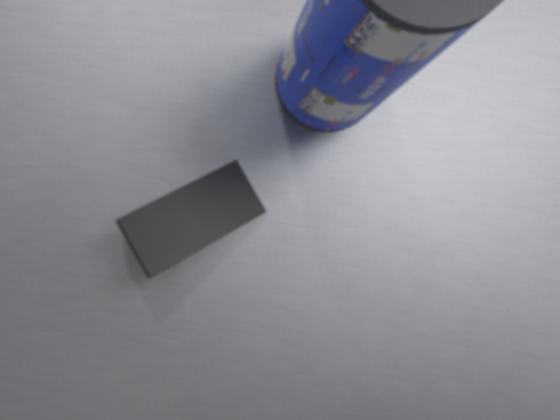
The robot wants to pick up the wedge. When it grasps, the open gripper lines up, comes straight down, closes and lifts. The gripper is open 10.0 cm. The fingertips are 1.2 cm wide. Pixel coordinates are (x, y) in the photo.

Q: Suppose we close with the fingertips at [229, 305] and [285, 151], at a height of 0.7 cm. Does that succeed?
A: No.
